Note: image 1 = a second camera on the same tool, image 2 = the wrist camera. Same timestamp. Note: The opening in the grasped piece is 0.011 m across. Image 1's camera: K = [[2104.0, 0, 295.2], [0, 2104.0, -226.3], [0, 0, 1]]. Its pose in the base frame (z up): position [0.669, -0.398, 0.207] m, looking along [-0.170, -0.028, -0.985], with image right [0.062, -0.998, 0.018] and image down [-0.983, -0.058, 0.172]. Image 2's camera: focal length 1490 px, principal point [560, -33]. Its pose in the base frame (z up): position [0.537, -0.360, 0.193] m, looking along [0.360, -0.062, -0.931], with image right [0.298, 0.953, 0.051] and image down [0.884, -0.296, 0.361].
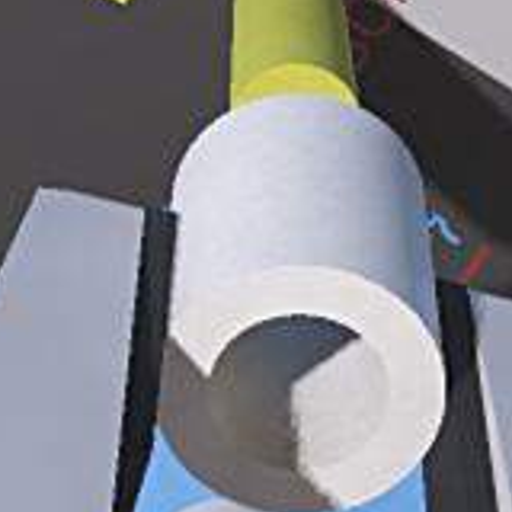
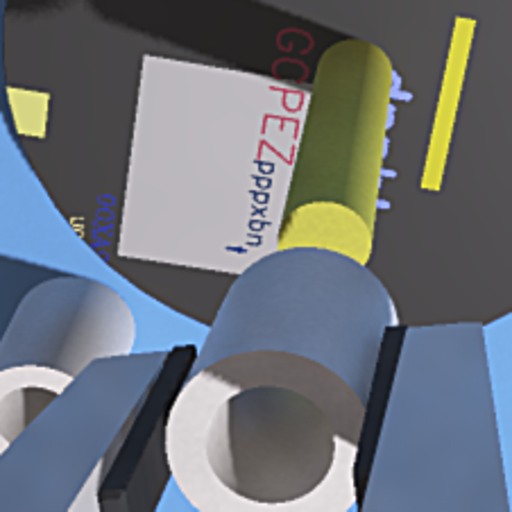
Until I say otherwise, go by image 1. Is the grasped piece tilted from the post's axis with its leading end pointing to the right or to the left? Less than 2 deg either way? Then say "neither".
neither
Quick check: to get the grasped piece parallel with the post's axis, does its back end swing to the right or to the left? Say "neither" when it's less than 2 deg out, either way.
neither
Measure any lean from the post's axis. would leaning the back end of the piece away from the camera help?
no
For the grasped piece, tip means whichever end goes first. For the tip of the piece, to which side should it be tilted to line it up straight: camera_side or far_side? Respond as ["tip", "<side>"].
["tip", "far_side"]
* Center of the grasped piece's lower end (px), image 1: [298, 204]
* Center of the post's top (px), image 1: [295, 127]
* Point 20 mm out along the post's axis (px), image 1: [300, 226]
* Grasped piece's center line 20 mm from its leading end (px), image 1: [298, 374]
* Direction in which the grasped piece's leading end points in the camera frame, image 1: [0.00, -0.32, 0.95]
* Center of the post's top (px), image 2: [324, 243]
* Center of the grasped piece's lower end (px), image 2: [309, 328]
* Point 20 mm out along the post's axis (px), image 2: [304, 353]
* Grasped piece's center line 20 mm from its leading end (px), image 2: [274, 433]
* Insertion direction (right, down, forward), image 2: [-0.05, -0.36, 0.93]
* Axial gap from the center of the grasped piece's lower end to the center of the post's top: 16.0 mm
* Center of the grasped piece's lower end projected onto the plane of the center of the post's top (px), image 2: [324, 242]
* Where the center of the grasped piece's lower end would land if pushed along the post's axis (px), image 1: [294, 127]
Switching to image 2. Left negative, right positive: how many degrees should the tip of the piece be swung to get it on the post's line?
-4.0°
